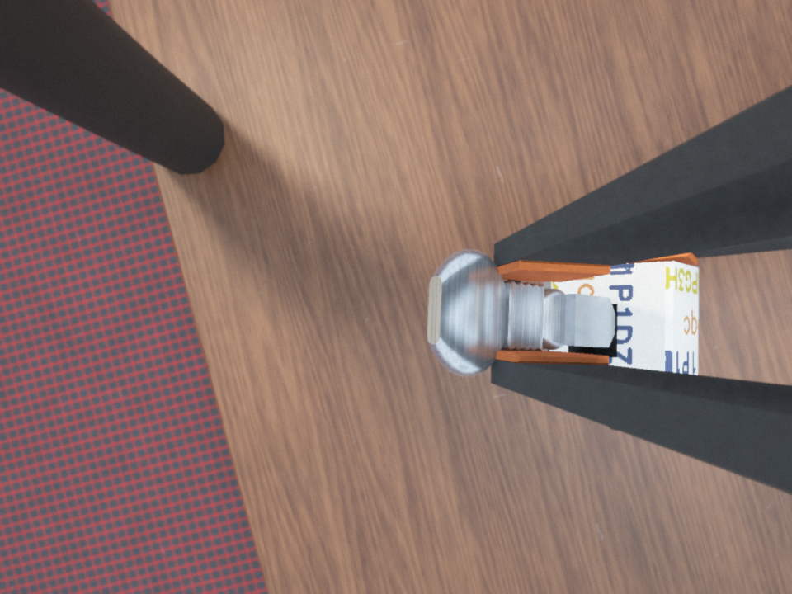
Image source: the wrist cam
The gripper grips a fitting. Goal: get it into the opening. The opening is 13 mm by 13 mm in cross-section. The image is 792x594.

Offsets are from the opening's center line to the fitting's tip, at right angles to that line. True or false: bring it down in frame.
True
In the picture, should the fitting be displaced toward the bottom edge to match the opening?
Yes
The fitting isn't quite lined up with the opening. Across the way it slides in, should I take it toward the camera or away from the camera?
away
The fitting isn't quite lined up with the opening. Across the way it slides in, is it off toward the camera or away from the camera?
toward
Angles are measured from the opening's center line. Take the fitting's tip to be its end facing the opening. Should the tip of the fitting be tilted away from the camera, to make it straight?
Yes
